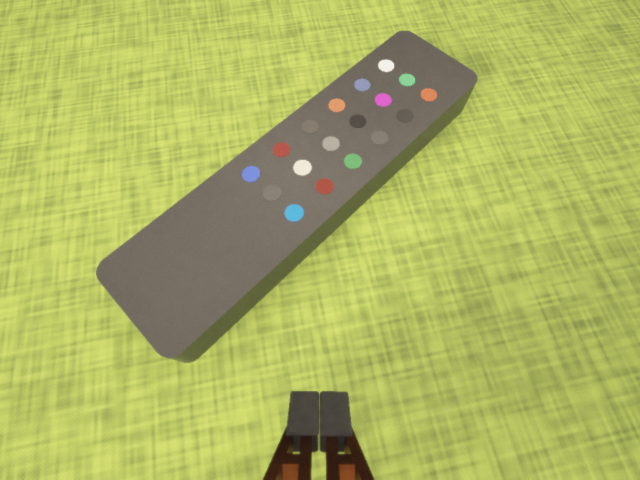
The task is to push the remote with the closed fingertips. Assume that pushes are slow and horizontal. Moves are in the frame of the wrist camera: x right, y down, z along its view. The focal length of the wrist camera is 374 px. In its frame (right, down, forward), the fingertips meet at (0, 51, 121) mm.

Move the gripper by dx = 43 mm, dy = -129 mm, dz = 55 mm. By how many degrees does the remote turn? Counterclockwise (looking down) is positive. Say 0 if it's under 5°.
16

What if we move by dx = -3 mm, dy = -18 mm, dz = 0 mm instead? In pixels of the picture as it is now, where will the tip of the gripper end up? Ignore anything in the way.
(309, 344)

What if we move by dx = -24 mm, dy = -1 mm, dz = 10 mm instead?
(251, 383)

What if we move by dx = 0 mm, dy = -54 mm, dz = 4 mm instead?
(319, 232)
